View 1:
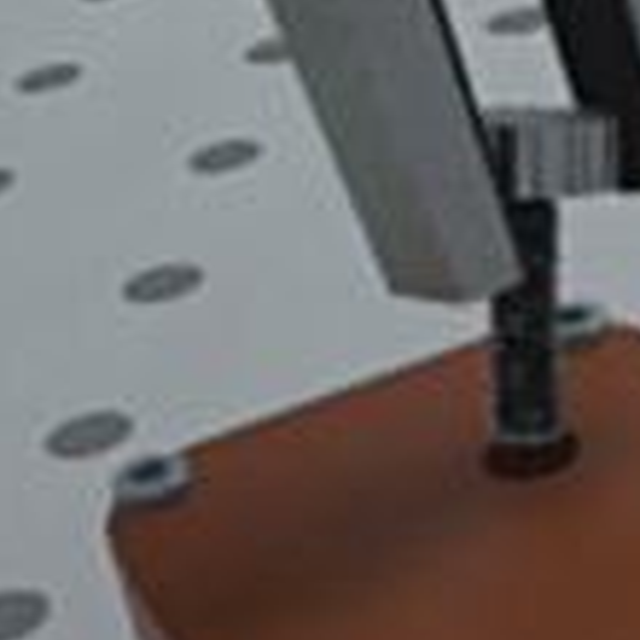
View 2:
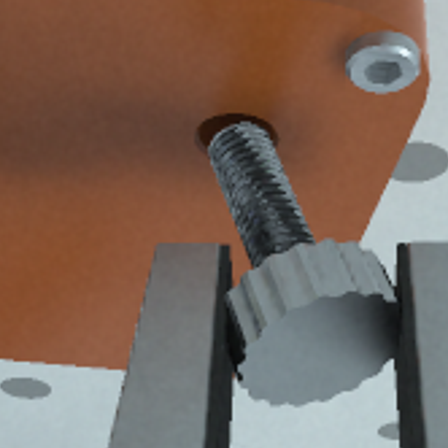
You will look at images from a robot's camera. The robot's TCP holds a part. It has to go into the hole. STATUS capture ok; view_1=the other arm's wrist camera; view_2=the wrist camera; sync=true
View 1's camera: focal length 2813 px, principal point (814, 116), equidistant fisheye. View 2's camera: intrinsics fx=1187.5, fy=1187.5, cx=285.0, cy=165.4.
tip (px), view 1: (524, 436)
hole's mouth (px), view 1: (530, 452)
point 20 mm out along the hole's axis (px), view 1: (481, 220)
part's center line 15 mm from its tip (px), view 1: (523, 241)
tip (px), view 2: (237, 144)
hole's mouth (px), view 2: (236, 139)
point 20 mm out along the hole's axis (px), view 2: (228, 330)
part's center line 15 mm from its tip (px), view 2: (287, 262)
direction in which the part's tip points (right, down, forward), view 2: [-0.31, -0.68, 0.67]
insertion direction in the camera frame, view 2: [0.01, -0.82, 0.57]
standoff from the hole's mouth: 1.1 mm
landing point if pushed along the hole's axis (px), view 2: (237, 134)
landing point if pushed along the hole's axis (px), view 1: (527, 448)
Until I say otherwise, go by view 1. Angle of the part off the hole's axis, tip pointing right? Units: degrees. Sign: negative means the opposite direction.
-12
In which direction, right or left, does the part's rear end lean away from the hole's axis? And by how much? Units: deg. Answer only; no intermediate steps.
12° right
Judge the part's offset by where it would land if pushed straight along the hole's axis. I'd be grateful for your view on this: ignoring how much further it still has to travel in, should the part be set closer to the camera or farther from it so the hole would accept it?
closer
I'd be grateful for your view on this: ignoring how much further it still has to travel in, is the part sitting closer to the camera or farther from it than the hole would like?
farther
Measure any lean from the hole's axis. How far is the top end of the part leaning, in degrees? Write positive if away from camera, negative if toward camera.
+17°
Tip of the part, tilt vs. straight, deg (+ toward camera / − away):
17°
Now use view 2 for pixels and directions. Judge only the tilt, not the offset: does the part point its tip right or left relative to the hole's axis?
left
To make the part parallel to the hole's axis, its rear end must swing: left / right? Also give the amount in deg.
18° left
